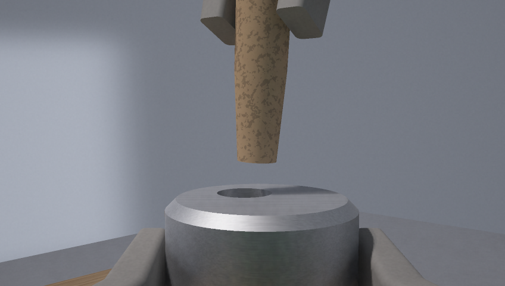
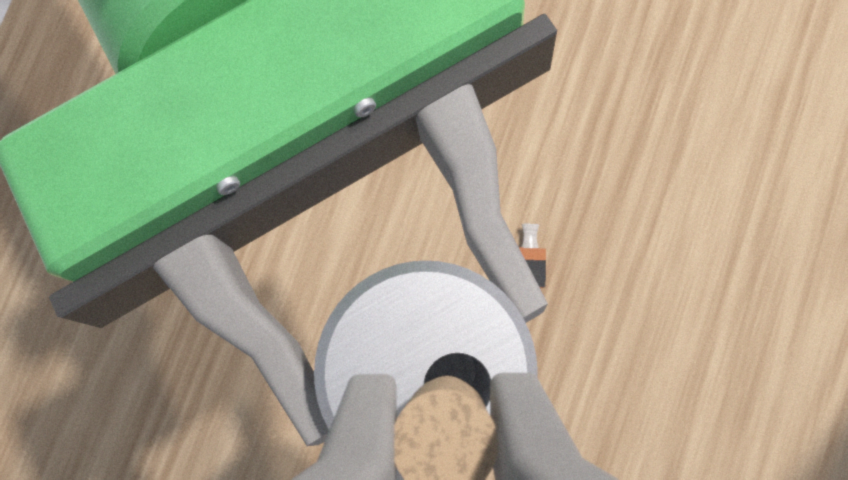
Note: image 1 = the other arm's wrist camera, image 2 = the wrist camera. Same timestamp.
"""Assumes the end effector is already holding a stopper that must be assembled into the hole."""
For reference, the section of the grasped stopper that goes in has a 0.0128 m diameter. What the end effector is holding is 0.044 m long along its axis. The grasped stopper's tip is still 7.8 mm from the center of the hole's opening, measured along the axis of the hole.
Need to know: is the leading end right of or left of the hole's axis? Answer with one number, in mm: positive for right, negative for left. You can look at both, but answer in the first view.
3.0
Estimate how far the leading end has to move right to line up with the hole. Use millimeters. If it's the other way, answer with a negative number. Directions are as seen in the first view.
-3.0
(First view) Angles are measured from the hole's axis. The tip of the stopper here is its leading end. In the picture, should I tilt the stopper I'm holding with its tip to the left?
No
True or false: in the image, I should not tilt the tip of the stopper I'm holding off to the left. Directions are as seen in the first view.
True
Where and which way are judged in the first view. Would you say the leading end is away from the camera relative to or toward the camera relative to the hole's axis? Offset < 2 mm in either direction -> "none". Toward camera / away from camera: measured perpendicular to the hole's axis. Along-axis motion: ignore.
none
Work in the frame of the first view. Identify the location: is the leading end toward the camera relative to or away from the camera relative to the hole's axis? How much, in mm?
0.6 mm away
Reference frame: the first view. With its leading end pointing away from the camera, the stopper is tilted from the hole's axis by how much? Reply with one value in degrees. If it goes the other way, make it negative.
1
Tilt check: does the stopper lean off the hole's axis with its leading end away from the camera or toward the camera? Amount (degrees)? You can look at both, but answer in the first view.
1° away
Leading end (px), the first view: (256, 160)
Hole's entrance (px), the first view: (244, 192)
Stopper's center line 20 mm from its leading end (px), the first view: (260, 79)
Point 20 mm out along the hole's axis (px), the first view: (244, 111)
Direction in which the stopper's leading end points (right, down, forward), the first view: [-0.04, 1.00, 0.08]
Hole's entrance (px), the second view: (457, 387)
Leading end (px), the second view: (447, 402)
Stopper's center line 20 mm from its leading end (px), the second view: (446, 417)
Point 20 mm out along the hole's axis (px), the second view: (463, 398)
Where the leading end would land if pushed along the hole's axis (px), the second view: (445, 397)
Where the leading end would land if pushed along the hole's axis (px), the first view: (256, 192)
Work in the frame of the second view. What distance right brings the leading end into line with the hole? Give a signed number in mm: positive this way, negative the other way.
2.4
